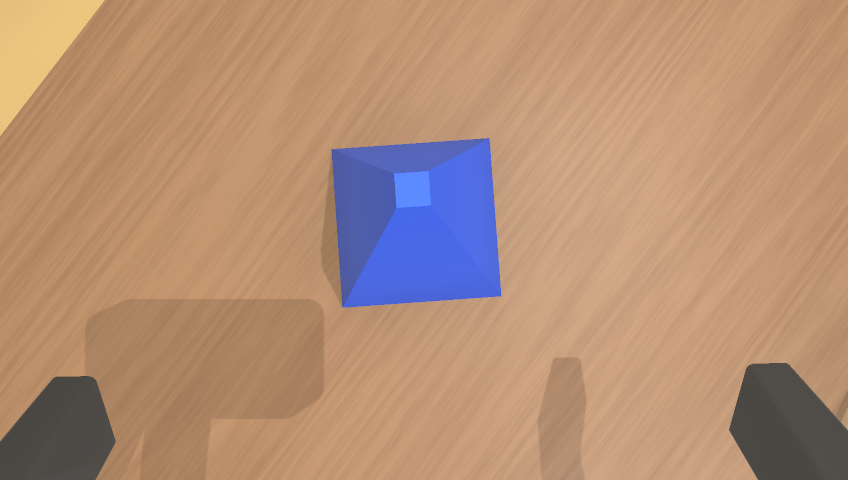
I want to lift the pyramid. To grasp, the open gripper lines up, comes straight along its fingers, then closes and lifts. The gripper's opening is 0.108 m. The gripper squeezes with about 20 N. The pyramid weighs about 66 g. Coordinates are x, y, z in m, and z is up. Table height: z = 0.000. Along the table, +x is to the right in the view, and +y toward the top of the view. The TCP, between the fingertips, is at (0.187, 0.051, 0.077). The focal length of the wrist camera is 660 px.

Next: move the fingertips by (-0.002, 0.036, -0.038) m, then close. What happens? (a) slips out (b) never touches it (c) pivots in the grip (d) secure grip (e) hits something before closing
d

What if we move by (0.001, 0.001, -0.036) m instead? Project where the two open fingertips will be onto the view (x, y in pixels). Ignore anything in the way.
(185, 368) and (664, 359)

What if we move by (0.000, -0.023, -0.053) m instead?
(205, 455) and (637, 446)

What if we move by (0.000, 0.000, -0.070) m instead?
(226, 354) and (615, 347)

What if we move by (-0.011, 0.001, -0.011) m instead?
(77, 393) and (653, 382)

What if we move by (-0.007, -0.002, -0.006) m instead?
(82, 417) and (683, 405)

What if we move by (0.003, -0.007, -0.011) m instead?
(150, 436) and (725, 425)
